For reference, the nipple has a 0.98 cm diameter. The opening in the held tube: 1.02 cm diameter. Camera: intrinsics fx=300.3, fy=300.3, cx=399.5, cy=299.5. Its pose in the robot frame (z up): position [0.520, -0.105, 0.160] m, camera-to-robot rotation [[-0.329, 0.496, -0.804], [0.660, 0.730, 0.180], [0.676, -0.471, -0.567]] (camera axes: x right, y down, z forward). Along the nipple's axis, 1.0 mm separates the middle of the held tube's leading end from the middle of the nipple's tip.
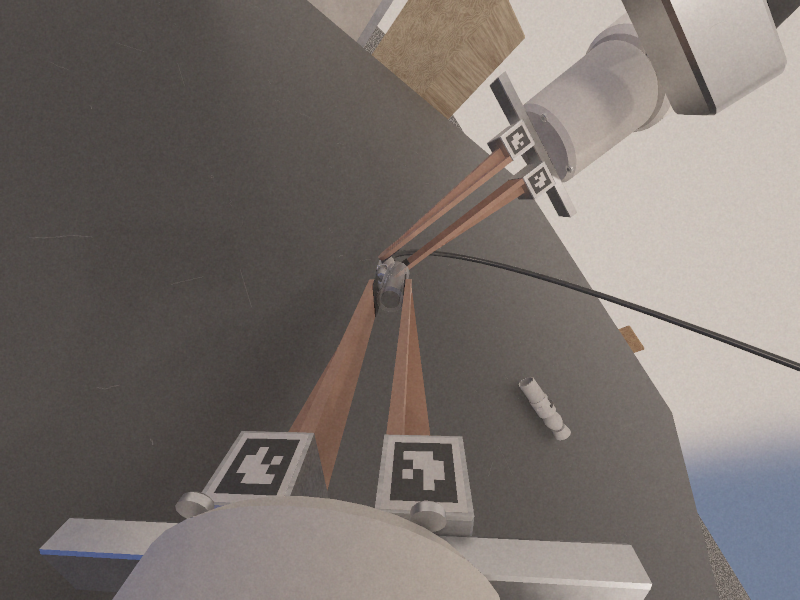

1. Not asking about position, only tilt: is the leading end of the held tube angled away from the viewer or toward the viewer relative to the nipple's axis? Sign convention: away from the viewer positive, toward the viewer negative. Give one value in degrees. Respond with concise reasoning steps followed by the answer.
If it were straight, the held tube would be seen about 21° from end-on
It's seen about 22° from end-on
Its tail end leans 22 - 21 = 1° away from the viewer, so its leading end points toward the viewer
Answer: -1
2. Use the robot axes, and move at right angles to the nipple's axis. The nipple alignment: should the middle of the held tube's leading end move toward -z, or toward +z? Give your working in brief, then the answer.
Move to the right ≈ -9.1 mm, along [-0.23, 0.84, 0.49]
Move away from the viewer ≈ 7.6 mm, along [0.16, 0.53, -0.83]
z: -9.1 × 0.49 + 7.6 × -0.83 = -10.8 mm
Answer: -z
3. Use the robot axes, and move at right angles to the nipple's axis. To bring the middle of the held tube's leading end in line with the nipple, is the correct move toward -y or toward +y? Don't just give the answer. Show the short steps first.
Move to the right ≈ -9.1 mm, along [-0.23, 0.84, 0.49]
Move away from the viewer ≈ 7.6 mm, along [0.16, 0.53, -0.83]
y: -9.1 × 0.84 + 7.6 × 0.53 = -3.6 mm
Answer: -y
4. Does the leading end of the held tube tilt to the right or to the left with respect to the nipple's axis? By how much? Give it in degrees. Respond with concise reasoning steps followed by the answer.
Leading end at [397, 272]
30 mm back along its center line: [392, 292]
If it were straight, that would be at [393, 291]
The difference has a component of 1.3 px to the left
At about 1.82 px/mm, that's 1.3 / 1.82 = 0.7 mm
Its tail end leans asin(0.7 / 30) = 1° that way, so its leading end points to the right
Answer: Right, 1 degree
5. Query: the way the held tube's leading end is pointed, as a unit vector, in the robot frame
[-0.97, -0.10, -0.23]
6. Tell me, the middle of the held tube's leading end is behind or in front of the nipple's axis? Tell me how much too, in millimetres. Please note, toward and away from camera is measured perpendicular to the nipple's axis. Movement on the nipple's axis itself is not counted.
In front, 7.6 mm
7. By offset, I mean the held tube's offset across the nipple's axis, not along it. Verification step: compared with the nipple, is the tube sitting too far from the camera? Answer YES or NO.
NO
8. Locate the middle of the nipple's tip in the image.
[381, 278]
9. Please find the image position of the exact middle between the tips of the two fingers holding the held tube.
[392, 289]
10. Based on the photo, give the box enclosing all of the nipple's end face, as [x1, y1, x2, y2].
[375, 273, 387, 284]
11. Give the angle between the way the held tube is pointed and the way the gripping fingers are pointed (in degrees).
2 degrees
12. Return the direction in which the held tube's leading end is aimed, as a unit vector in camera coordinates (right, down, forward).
[0.10, -0.44, 0.89]
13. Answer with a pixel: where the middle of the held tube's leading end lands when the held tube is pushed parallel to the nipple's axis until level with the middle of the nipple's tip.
[397, 272]
